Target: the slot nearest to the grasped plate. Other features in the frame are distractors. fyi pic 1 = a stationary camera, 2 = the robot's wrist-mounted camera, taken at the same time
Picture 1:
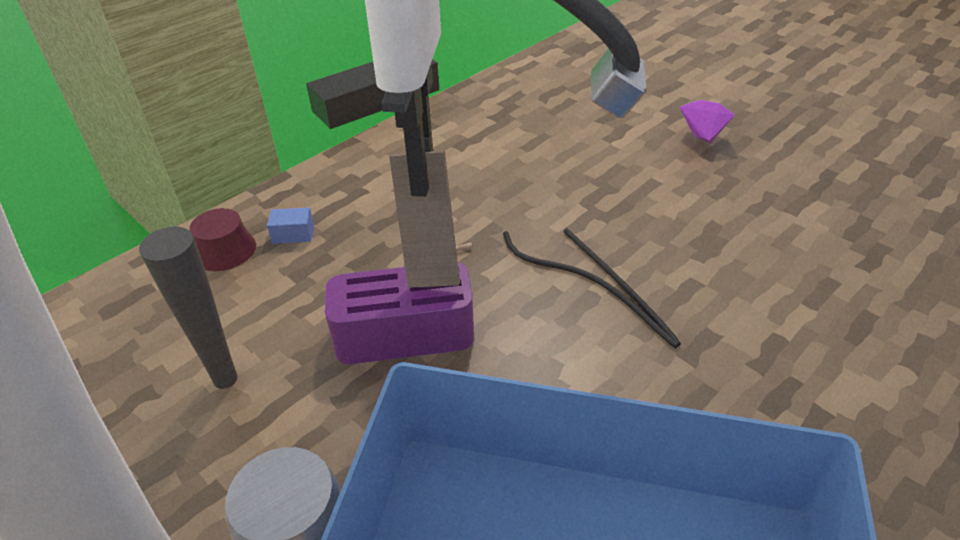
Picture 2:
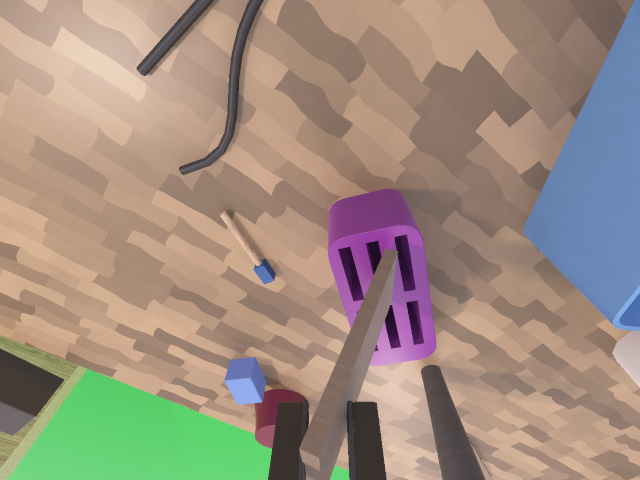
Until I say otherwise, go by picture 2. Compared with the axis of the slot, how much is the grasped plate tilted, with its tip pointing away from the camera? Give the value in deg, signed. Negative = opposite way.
-1
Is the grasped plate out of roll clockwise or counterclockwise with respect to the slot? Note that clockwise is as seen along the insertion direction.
Clockwise
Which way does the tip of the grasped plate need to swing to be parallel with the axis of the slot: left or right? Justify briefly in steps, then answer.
Tip at [388, 276]
50 mm back along its center line: [357, 357]
If it were straight, that would be at [408, 357]
The difference has a component of 50.3 px left
At about 2.51 px/mm, that's 50.3 / 2.51 = 20.0 mm
Its tail end leans asin(20.0 / 50) = 24° that way, so its tip points right
Final answer: Left
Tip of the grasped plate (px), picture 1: [433, 285]
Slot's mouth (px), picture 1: [435, 285]
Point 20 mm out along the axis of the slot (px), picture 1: [433, 265]
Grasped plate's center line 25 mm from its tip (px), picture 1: [429, 251]
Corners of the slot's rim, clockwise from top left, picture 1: [409, 285], [460, 279], [462, 285], [410, 291]
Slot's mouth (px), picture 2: [378, 270]
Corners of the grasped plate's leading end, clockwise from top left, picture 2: [385, 248], [398, 251], [391, 301], [380, 298]
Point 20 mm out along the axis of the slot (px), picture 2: [383, 295]
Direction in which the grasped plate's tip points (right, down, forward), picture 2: [0.39, -0.58, 0.71]
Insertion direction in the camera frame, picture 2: [0.01, -0.53, 0.85]
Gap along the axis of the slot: 5.1 mm
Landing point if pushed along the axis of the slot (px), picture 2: [387, 270]
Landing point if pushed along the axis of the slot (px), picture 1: [434, 290]
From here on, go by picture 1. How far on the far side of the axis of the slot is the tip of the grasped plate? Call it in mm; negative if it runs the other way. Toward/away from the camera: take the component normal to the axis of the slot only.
-4.5
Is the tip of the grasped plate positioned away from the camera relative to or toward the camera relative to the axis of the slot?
Toward
